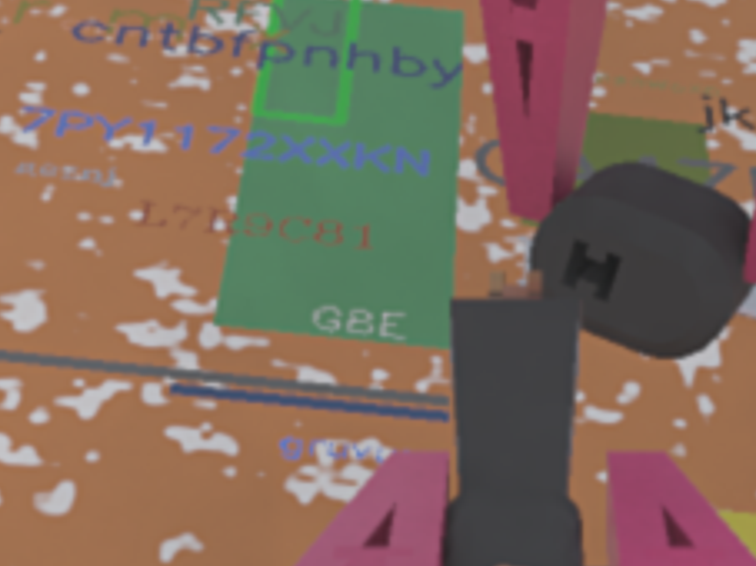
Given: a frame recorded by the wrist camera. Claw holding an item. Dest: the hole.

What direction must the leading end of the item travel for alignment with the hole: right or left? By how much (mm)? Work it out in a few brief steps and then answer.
Tip at (515, 294), hole at (591, 270)
Gap along the axis ≈ 12.5 mm
Pushed straight in, it lands at (557, 255)
Its miss has a component of 33.8 px left
Scale that way ≈ 10.52 px/mm
Offset = 33.8 / 10.52 = 3.2 mm
Final answer: 3.2 mm right
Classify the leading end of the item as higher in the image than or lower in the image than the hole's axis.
higher
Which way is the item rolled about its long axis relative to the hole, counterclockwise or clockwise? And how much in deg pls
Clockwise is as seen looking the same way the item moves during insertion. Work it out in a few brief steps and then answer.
Across its tip, its midline runs from (489, 294) to (540, 294)
Matched to the hole, that would run from (490, 287) to (539, 301)
So it's rolled about 17° counterclockwise
Final answer: 17 deg counterclockwise
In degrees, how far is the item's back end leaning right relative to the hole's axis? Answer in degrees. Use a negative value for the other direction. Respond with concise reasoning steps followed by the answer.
Tip at (515, 294)
30 mm back along its center line: (513, 444)
If it were straight, that would be at (389, 411)
The difference has a component of 118.2 px right
At about 12.84 px/mm, that's 118.2 / 12.84 = 9.2 mm
Its back end leans asin(9.2 / 30) = 18° that way, so its tip points left
Final answer: +18
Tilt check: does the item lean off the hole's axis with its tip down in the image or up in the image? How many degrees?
4 deg up
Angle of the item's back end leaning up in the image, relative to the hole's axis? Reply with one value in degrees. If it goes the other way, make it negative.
-4
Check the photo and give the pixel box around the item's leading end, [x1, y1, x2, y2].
[489, 270, 540, 318]
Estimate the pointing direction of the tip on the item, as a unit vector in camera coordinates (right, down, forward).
[0.03, -0.28, 0.96]
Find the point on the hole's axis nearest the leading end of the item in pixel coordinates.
(550, 311)
